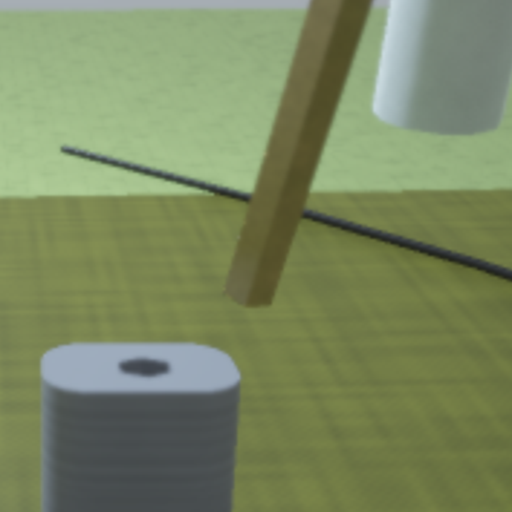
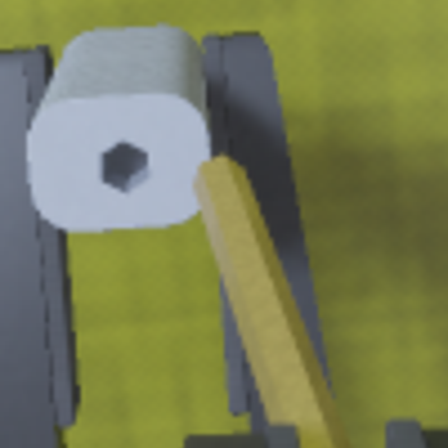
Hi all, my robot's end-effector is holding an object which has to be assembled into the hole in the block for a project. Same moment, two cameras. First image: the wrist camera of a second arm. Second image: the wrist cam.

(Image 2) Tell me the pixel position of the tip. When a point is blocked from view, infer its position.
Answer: (217, 176)

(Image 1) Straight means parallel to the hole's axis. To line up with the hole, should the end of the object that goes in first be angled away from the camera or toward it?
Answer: toward

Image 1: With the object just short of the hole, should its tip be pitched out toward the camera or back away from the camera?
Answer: Out toward the camera

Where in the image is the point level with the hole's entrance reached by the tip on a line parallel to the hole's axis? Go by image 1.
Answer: (242, 366)

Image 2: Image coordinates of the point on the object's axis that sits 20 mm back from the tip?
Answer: (262, 302)

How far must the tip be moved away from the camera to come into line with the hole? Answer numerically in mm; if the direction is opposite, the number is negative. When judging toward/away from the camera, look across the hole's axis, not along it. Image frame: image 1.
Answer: -1.7

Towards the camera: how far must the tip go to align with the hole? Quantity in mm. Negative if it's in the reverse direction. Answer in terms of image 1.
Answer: 1.7

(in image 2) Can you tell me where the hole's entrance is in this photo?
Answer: (124, 167)

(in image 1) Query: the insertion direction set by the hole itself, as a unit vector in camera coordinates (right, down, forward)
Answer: [0.00, 0.95, 0.30]

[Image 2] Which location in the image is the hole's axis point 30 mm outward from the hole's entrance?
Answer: (109, 265)

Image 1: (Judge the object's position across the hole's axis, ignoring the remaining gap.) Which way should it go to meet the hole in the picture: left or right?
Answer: Left

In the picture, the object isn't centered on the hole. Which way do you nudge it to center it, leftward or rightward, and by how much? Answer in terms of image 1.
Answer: Leftward, 8.7 mm

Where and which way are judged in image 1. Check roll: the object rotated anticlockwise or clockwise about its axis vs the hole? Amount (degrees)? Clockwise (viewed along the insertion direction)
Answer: 16° clockwise

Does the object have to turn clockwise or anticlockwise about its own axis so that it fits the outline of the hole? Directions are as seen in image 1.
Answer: anticlockwise

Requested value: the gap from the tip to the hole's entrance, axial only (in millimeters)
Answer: 6.7

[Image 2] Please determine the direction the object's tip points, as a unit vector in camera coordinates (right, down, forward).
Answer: [-0.17, -0.46, 0.87]

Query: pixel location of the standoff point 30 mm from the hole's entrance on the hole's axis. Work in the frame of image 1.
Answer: (157, 22)

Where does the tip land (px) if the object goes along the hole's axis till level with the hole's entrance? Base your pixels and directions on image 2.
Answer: (216, 158)

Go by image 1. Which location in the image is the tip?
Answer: (247, 295)

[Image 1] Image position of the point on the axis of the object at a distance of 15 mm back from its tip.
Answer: (296, 140)

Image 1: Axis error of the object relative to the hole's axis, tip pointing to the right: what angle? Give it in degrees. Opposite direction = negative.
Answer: -11

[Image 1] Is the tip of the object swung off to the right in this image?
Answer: No.

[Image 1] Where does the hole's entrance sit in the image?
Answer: (144, 367)
